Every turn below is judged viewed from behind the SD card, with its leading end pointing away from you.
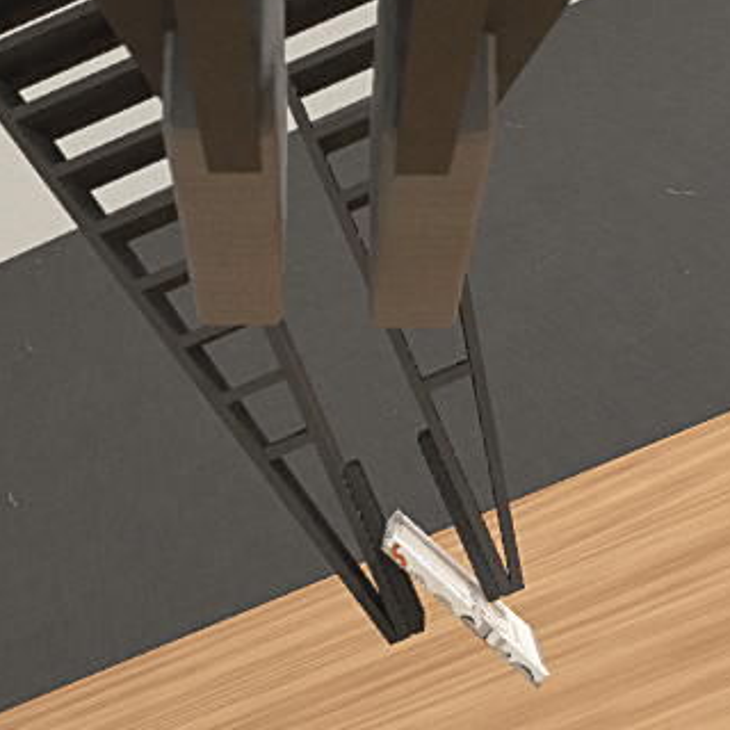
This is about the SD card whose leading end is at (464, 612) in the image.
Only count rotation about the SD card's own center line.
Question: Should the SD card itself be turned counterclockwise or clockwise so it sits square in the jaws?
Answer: Counterclockwise
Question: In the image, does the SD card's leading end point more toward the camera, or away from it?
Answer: Toward
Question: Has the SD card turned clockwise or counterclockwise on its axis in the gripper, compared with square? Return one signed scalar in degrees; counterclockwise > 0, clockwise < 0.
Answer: -25.0
